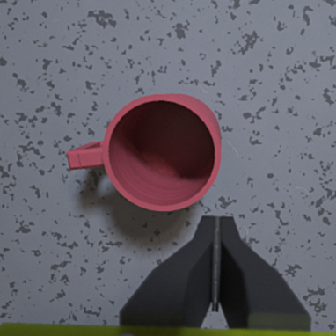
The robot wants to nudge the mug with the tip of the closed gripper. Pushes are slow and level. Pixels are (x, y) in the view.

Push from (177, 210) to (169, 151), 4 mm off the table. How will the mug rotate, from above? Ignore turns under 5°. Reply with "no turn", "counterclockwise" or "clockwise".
no turn
